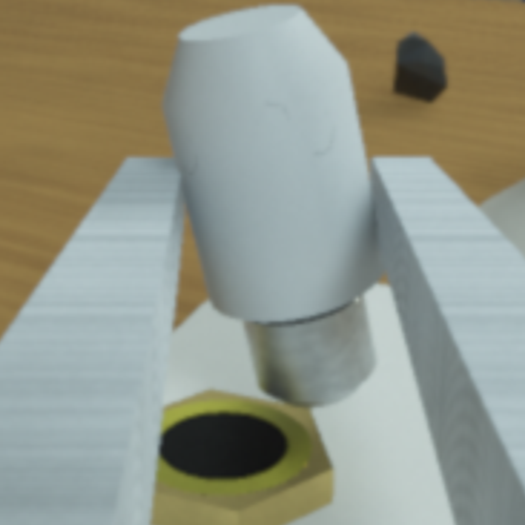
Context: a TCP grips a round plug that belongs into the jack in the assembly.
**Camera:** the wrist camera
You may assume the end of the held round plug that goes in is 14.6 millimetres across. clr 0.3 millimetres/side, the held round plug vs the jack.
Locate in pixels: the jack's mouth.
(222, 444)
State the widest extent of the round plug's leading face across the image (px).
85 px
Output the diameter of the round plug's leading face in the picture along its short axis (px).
42 px
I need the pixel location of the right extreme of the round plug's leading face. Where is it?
(362, 377)
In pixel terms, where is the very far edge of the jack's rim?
(225, 411)
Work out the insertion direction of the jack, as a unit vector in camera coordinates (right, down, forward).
[0.00, 0.96, 0.27]
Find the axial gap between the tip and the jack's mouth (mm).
4 mm
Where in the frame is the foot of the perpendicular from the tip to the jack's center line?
(222, 409)
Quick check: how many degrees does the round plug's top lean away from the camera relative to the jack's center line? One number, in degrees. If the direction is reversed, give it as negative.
-1
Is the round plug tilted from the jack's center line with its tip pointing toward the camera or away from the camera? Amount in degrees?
Away, 1°
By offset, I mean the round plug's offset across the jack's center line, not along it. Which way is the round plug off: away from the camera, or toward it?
away
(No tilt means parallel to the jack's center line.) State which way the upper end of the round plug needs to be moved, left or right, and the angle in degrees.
Right, 12 degrees
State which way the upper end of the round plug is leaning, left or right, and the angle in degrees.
Left, 12 degrees
